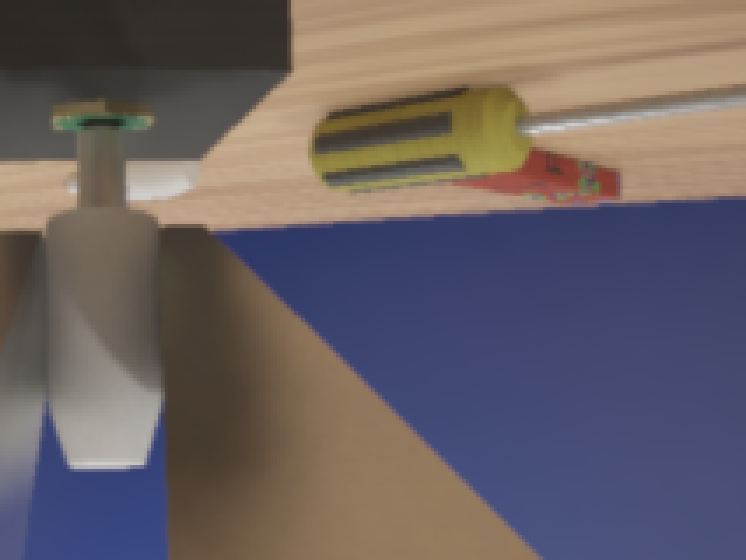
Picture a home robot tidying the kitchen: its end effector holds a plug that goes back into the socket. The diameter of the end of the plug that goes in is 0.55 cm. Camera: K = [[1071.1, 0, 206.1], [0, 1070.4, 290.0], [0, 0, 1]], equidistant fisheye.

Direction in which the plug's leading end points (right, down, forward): [-0.04, -0.97, 0.23]
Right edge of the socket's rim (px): (127, 122)
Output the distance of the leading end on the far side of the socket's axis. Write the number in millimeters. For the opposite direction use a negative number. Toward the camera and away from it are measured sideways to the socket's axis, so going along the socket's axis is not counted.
0.7
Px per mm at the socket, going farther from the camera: 1.6
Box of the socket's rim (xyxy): [76, 118, 127, 127]
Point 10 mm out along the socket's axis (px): (102, 212)
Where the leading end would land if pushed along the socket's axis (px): (101, 123)
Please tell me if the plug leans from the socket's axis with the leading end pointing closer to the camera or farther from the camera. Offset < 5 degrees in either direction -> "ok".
Farther
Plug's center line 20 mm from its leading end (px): (103, 303)
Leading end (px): (101, 128)
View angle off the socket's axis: 79.7 degrees
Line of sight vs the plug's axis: 68.1 degrees
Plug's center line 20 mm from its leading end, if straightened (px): (104, 308)
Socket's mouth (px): (101, 122)
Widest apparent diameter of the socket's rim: 51 px
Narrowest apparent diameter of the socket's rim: 9 px
